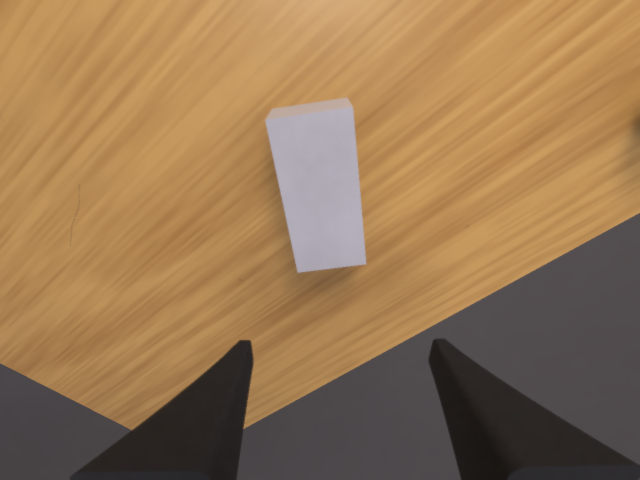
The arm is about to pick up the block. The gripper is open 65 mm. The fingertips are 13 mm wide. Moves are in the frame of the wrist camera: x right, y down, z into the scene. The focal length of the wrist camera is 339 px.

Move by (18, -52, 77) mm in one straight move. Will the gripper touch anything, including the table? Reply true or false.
true

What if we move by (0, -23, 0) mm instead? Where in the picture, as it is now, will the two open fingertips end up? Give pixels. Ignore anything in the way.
(252, 287) and (430, 286)

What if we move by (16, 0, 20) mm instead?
(299, 335) and (453, 334)
